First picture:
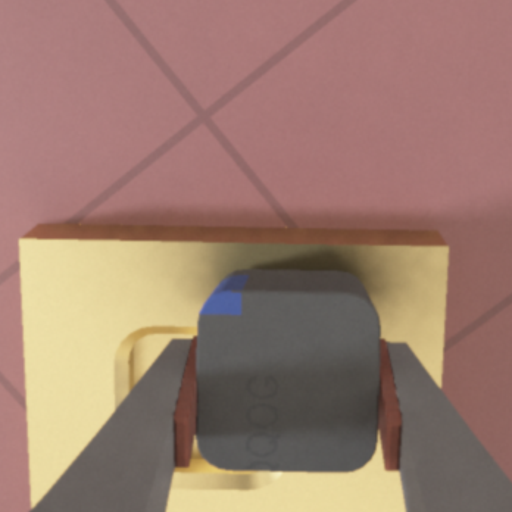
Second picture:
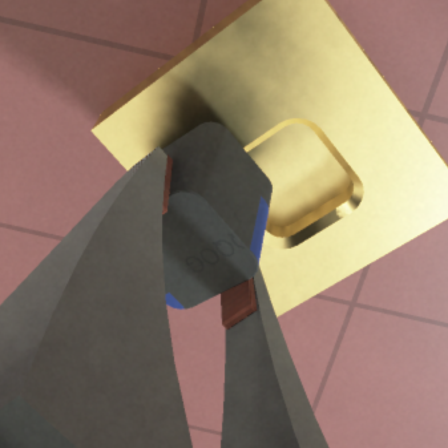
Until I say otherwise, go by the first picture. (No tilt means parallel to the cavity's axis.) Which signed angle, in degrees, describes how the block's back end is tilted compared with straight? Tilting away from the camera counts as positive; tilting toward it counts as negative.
-9°
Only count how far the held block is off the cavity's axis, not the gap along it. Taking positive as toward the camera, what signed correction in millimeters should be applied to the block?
-14.1 mm
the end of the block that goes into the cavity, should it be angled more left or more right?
left
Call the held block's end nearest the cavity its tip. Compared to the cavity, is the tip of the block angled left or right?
Right.
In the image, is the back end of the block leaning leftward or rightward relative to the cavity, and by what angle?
Leftward, 2°
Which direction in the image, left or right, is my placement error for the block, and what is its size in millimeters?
Right, 12.5 mm
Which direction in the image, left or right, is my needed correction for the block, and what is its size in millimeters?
Left, 12.5 mm
